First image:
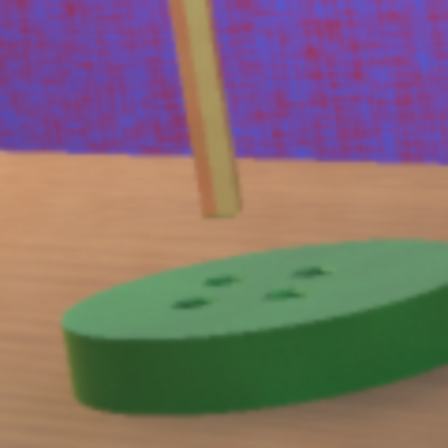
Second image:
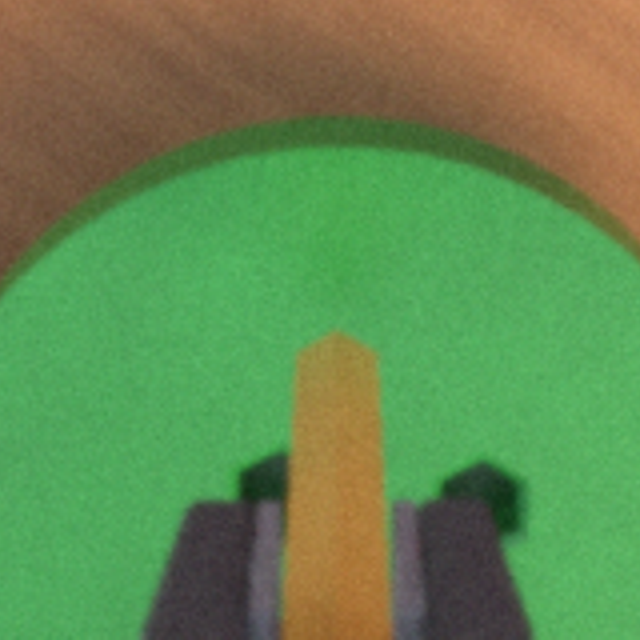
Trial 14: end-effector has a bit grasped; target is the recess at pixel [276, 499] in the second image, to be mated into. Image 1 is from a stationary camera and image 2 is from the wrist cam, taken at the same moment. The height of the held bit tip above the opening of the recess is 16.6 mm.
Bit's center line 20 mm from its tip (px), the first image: [204, 92]
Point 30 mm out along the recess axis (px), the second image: [268, 637]
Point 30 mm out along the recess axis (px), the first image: [259, 115]
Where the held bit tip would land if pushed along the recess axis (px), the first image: [239, 316]
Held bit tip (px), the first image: [223, 215]

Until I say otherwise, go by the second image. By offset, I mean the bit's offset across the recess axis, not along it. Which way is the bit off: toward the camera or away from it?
Toward the camera, 14.5 mm.
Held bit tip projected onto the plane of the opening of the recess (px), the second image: [336, 316]
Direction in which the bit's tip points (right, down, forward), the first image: [0.14, 0.96, 0.25]
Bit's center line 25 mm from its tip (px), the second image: [336, 481]
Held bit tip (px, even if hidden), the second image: [336, 375]
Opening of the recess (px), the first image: [286, 294]

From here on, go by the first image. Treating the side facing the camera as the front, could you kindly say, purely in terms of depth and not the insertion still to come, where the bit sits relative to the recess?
In front of it

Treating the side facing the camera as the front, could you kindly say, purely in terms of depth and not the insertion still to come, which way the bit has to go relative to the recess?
Toward the back
